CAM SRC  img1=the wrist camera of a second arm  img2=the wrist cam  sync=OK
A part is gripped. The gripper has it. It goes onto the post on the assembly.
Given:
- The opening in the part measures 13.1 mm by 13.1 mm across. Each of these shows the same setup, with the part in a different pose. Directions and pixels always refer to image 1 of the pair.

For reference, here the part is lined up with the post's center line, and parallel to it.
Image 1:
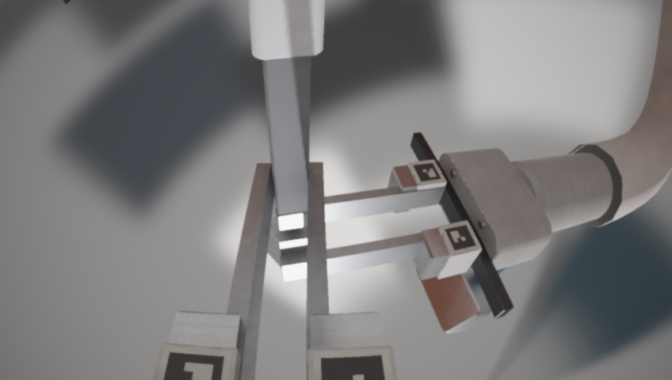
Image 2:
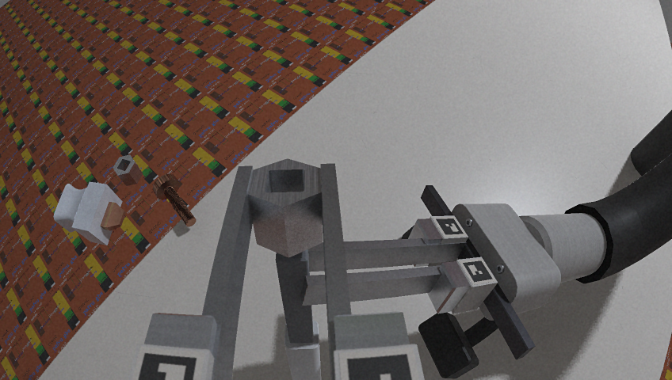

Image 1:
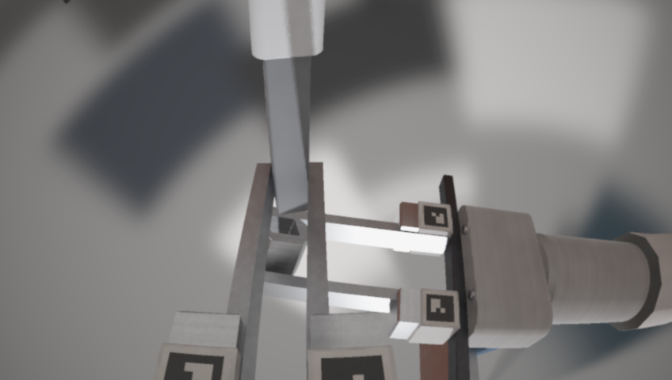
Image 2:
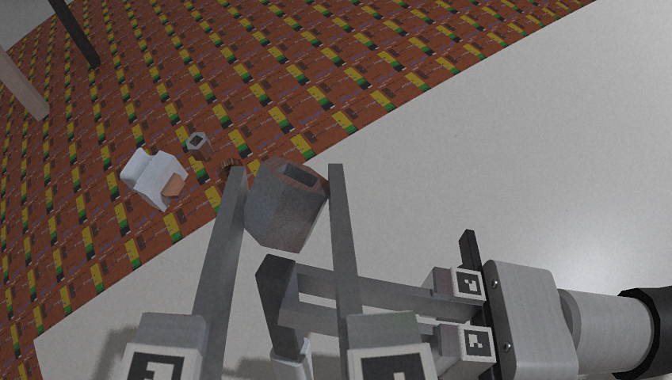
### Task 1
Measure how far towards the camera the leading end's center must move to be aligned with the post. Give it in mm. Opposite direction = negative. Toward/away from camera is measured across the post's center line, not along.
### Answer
0
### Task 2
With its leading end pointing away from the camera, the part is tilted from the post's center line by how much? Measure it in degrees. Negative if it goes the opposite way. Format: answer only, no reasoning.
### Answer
21
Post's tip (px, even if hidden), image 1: [291, 201]
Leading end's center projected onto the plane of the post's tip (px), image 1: [281, 202]
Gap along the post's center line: 16 mm

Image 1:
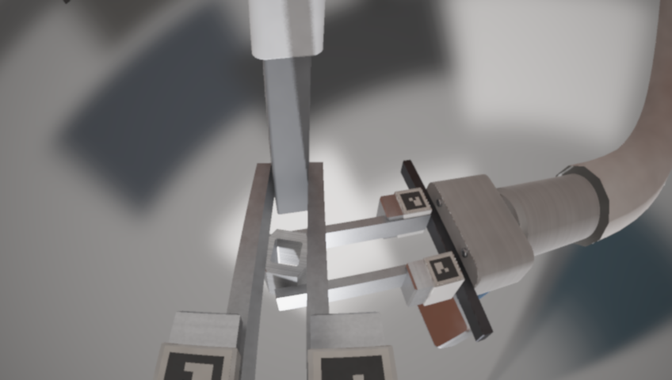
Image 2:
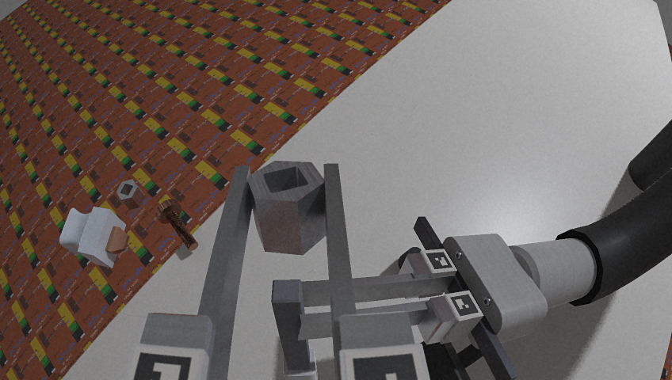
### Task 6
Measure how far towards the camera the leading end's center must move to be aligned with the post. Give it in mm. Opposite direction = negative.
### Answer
-5
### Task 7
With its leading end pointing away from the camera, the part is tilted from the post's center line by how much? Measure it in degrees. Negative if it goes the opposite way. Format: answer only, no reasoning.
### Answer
-1
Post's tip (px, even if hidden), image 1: [291, 201]
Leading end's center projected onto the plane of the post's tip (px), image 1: [282, 212]
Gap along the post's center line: 30 mm
